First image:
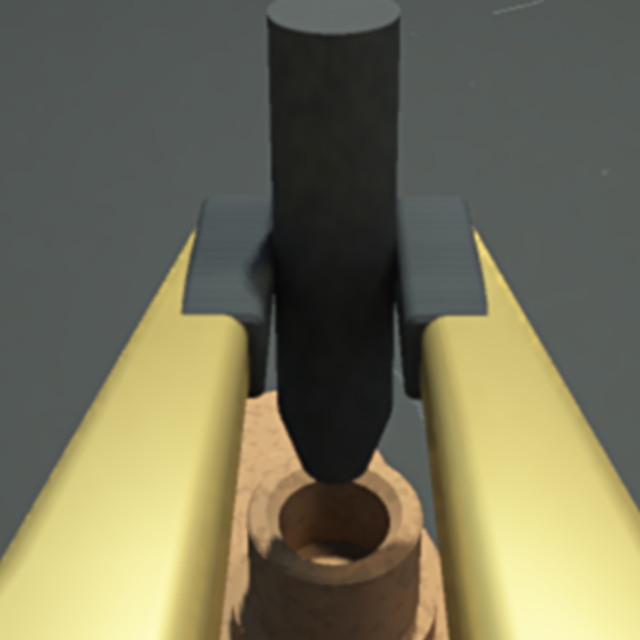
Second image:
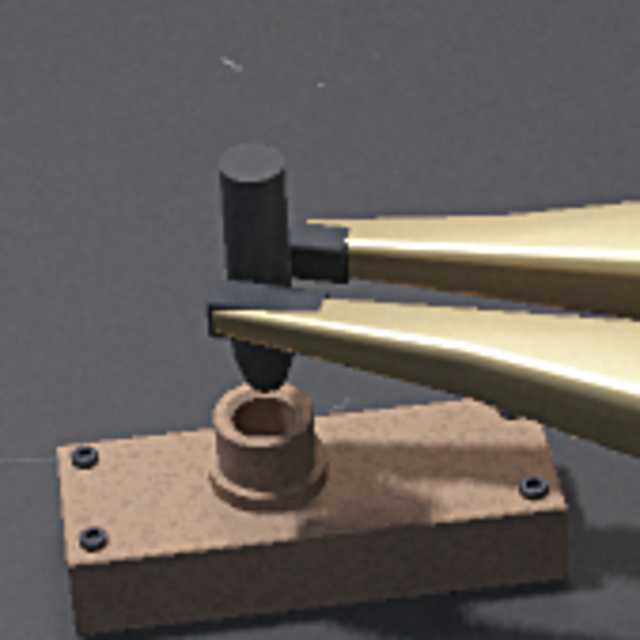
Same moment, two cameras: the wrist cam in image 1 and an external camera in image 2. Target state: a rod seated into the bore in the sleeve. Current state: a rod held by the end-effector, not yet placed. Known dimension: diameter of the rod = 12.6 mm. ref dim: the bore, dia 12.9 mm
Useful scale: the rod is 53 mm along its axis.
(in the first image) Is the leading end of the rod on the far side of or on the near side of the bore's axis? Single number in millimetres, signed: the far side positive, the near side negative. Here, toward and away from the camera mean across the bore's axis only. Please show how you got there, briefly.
The first image: tip at (335, 459), bore at (334, 510)
The second image: tip at (266, 380), bore at (263, 412)
Let g be the gap along the axis, d the offset away from the first image's camera, and s the offset to the right in the first image
s ≈ 0.1 mm
In the first image it looks 5.2 mm out along the axis: 0.73 g + 0.69 d = 5.2
In the second image it looks 1.1 mm across the axis (right is positive): -0.95 d + 0.3 s = 1.1
Solving: g = 8.2 mm, d = -1.1 mm
Final answer: -1.1
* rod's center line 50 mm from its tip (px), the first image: (333, 37)
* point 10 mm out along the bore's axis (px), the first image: (334, 439)
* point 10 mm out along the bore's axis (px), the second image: (260, 372)
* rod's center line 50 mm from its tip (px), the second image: (252, 173)
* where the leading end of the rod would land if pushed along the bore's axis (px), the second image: (268, 412)
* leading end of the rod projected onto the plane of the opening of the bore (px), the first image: (335, 517)
